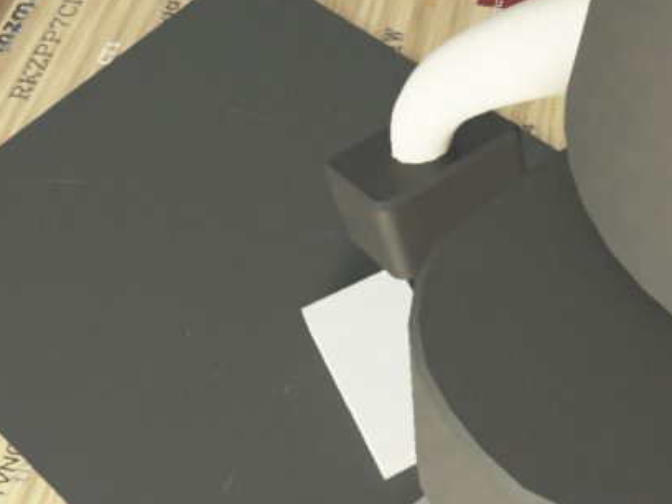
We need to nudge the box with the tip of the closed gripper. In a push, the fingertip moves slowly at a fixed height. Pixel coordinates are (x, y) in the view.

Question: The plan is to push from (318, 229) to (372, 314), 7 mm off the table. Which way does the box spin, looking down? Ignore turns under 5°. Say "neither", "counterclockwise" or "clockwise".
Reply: neither
